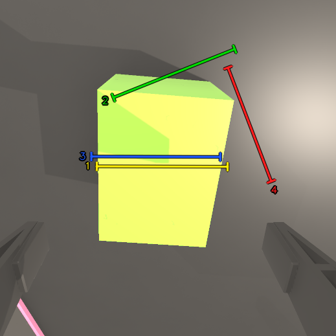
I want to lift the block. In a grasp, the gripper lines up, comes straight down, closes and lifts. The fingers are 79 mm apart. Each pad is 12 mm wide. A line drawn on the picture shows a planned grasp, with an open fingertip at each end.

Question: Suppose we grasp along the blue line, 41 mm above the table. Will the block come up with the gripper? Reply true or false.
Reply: true
